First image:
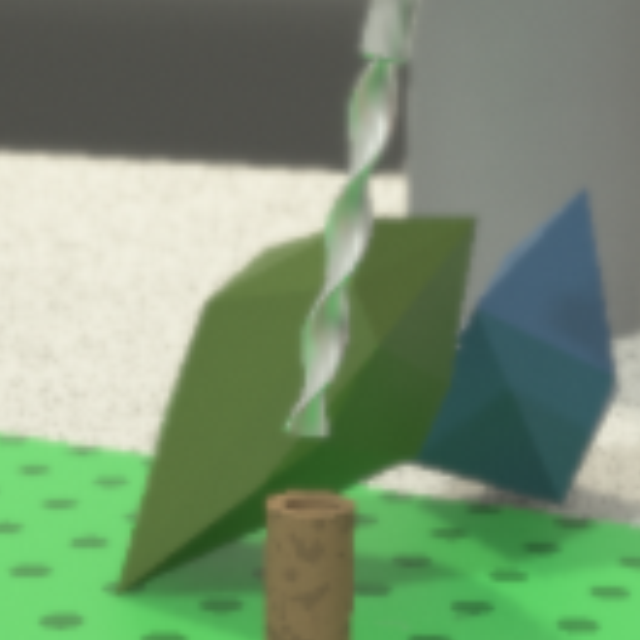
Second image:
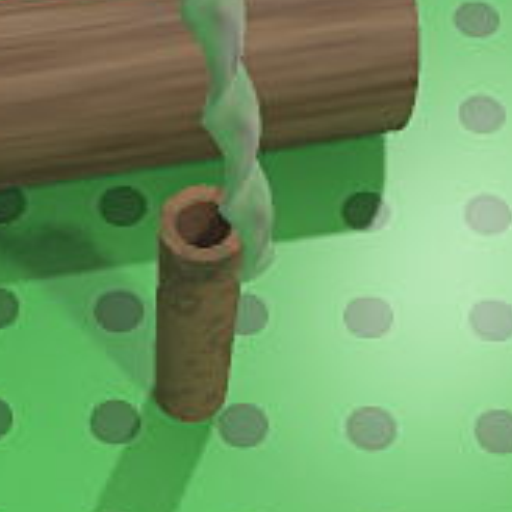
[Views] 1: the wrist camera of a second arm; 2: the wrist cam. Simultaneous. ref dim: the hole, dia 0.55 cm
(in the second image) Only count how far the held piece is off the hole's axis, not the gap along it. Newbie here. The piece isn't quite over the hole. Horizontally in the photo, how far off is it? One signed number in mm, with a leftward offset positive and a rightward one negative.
-5 mm
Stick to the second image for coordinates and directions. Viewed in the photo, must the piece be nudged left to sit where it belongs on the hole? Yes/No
Yes
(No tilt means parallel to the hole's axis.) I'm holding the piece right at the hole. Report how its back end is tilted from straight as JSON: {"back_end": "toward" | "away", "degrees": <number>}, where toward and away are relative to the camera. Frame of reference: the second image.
{"back_end": "toward", "degrees": 3}
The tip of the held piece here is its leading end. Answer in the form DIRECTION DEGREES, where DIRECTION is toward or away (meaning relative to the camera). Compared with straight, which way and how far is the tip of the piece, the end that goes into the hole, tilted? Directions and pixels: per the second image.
away 3
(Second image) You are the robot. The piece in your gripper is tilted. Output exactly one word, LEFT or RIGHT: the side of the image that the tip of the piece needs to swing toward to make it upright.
LEFT
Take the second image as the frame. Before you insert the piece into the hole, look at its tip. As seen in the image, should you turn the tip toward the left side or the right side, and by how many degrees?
The left side, 10 degrees
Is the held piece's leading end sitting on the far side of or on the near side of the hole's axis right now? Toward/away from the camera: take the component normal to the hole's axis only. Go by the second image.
Near side
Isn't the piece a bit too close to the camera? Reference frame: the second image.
Yes
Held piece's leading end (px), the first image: (305, 433)
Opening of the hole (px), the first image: (311, 503)
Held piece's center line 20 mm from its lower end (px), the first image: (344, 247)
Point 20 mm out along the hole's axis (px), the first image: (315, 305)
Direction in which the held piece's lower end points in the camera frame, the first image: [-0.22, 0.94, 0.27]
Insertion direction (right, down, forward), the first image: [-0.04, 0.97, 0.24]
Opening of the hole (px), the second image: (203, 223)
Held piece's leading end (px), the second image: (255, 265)
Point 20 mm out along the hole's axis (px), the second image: (215, 77)
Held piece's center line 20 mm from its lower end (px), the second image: (231, 126)
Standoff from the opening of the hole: 5 mm
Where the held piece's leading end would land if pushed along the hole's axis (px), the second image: (251, 295)
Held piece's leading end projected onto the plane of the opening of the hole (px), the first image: (304, 478)
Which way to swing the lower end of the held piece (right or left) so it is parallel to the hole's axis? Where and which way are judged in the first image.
Right
